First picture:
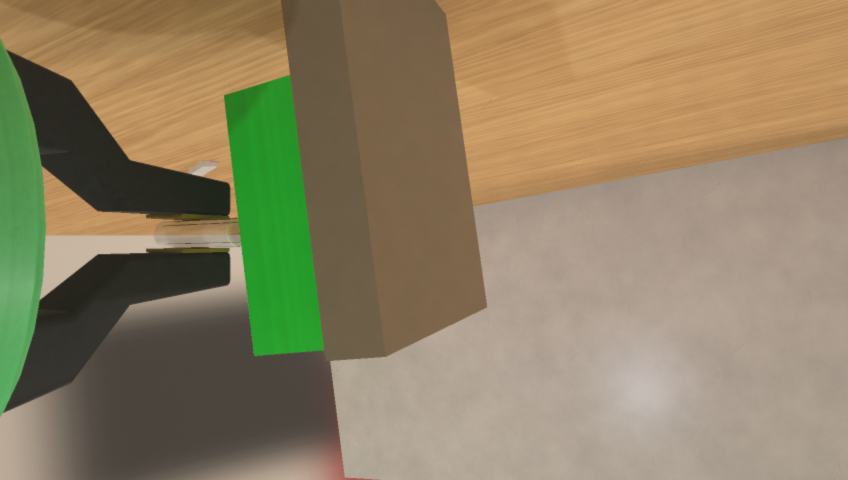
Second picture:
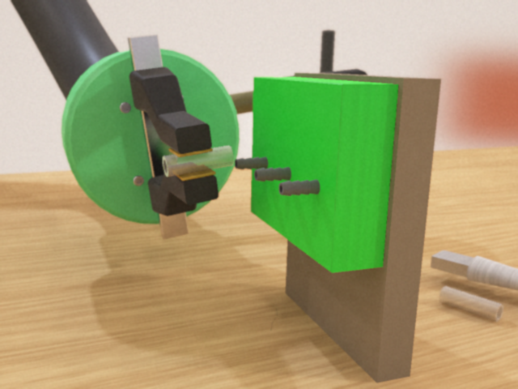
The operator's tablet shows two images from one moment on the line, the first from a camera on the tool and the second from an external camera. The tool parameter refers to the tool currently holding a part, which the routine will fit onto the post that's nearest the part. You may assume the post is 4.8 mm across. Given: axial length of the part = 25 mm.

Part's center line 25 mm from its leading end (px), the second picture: (166, 166)
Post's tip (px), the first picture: (243, 217)
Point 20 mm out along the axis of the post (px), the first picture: (182, 229)
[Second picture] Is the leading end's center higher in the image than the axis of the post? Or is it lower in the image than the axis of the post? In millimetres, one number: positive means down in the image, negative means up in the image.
-3
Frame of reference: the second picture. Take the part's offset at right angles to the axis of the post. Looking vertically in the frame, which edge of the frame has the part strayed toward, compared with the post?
The top edge
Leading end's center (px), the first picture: (238, 232)
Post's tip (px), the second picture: (236, 164)
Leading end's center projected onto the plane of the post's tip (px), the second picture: (236, 155)
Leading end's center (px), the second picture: (230, 155)
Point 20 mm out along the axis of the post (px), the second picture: (184, 166)
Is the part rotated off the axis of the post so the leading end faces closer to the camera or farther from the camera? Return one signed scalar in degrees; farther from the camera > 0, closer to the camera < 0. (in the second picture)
1
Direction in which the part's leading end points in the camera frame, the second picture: [0.92, -0.19, 0.34]
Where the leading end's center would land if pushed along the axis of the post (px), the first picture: (244, 231)
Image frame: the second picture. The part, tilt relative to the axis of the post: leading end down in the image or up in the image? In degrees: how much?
Up, 7 degrees
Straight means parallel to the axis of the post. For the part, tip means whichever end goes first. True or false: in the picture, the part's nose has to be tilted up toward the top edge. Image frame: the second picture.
False
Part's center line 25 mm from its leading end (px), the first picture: (166, 234)
